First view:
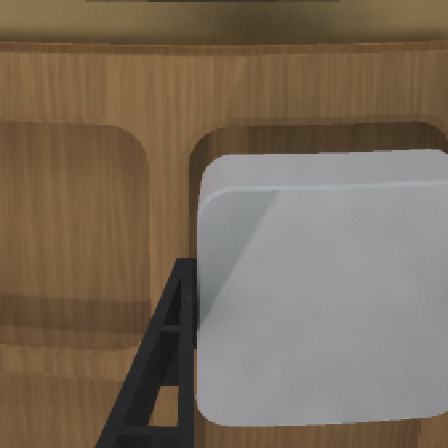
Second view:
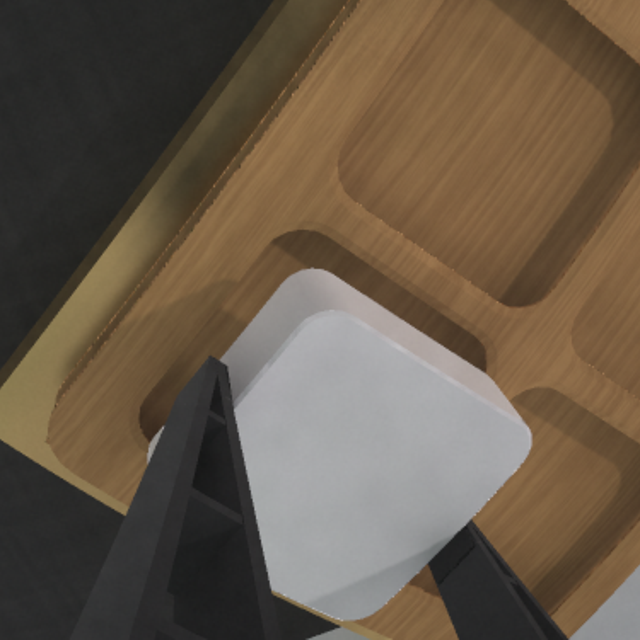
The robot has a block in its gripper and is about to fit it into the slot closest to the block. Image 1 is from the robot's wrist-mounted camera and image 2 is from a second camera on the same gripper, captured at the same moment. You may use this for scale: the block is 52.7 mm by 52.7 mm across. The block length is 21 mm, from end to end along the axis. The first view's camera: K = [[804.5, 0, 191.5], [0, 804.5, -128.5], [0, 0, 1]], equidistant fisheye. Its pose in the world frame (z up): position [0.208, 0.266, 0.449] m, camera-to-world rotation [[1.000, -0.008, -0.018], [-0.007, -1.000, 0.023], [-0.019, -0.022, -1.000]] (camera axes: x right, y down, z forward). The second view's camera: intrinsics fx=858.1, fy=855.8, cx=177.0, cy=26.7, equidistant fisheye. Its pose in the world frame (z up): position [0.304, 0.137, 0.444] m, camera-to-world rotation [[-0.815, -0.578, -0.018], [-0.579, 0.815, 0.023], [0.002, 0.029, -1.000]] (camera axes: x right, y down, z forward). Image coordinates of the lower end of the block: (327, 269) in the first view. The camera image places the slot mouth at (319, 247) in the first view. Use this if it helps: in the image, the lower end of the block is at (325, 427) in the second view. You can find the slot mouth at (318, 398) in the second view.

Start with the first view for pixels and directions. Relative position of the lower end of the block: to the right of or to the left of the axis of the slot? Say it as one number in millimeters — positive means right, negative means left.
0.2
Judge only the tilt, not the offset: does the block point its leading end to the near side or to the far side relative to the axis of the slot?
far side
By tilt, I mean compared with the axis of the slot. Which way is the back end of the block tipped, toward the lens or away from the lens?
Toward the lens
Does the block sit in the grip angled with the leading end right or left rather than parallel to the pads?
right
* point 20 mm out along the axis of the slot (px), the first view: (332, 288)
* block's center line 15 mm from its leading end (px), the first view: (336, 301)
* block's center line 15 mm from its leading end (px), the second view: (339, 468)
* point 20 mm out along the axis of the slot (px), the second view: (334, 444)
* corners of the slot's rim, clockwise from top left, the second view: (292, 212), (505, 356), (336, 550), (120, 428)
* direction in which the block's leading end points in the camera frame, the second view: [0.00, -0.07, 1.00]
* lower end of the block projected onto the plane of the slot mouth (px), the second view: (316, 400)
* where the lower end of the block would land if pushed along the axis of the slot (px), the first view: (320, 245)
